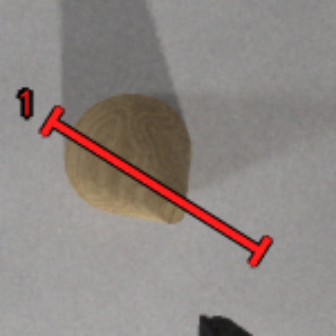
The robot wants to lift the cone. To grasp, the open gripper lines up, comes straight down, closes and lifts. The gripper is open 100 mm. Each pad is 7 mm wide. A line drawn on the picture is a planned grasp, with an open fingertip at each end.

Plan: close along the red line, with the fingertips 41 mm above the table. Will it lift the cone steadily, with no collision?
Yes.
